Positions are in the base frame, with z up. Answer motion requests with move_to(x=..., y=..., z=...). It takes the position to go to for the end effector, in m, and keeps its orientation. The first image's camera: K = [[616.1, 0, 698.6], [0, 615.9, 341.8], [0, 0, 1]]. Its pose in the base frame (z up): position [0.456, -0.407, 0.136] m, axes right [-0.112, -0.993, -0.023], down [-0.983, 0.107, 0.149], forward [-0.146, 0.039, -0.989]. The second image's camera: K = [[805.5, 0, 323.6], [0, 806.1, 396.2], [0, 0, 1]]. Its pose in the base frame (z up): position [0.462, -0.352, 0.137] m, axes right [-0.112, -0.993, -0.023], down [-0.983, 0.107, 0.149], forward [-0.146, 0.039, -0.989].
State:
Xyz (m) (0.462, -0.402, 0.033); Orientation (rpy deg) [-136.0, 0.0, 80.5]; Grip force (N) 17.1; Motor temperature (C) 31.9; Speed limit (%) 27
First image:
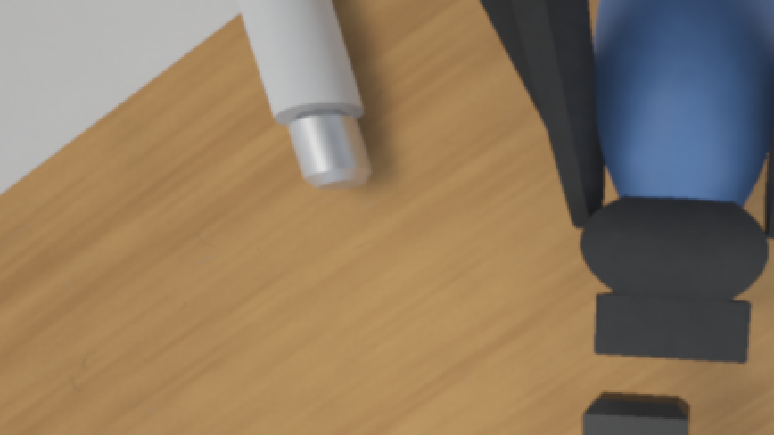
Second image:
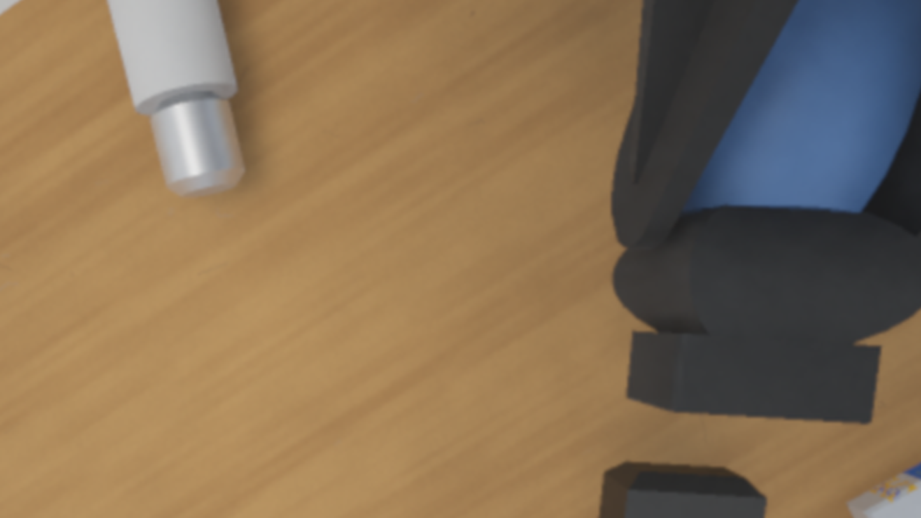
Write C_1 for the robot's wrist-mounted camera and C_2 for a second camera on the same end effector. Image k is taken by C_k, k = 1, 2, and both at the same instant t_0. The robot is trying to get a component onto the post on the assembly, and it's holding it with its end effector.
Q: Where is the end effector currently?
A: (0.462, -0.402, 0.033)
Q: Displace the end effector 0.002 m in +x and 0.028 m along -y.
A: move_to(x=0.464, y=-0.430, z=0.033)
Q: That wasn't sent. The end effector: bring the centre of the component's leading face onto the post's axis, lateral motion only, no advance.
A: move_to(x=0.463, y=-0.397, z=0.032)
